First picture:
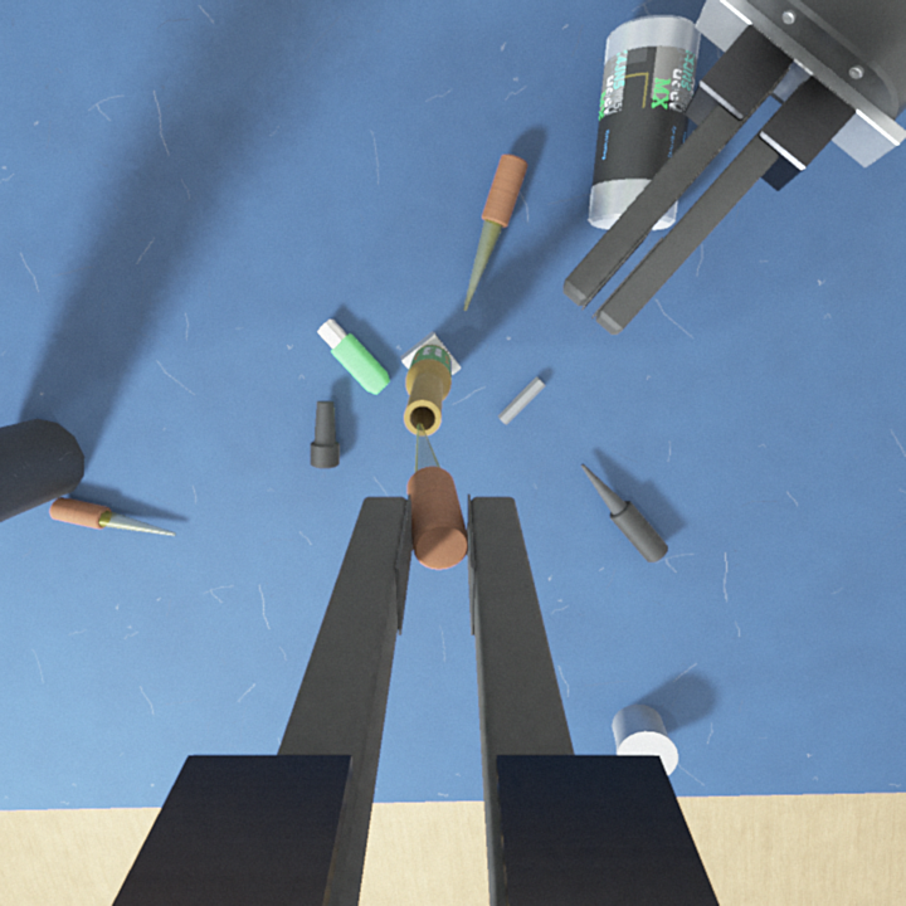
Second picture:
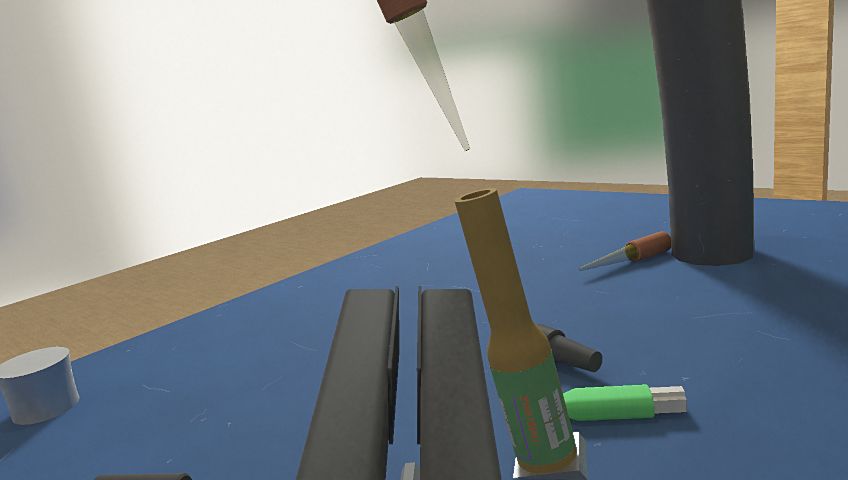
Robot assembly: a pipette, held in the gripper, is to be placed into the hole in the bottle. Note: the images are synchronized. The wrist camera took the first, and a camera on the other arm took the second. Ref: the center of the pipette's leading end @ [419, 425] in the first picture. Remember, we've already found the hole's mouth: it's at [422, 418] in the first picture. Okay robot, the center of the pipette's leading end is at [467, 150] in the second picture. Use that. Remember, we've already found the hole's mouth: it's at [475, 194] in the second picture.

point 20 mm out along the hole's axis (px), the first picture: [420, 432]
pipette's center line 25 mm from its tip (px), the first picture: [424, 450]
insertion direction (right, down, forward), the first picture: [0.00, -0.35, 0.94]
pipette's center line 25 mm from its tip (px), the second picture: [441, 89]
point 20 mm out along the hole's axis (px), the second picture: [462, 146]
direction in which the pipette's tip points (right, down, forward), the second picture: [0.42, 0.88, 0.22]
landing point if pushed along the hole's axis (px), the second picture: [479, 194]
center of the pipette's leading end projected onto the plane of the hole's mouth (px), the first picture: [422, 413]

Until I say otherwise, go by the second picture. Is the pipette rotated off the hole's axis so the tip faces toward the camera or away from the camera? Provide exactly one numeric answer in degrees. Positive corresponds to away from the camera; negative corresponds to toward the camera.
1

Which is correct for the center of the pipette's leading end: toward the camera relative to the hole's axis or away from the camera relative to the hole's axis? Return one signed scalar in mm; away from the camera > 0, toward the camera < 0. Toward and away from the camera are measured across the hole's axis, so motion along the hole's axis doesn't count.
-1.5

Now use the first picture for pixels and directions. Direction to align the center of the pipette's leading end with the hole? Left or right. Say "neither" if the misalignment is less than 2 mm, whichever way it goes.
neither

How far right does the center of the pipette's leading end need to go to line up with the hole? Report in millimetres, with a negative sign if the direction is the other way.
0.6
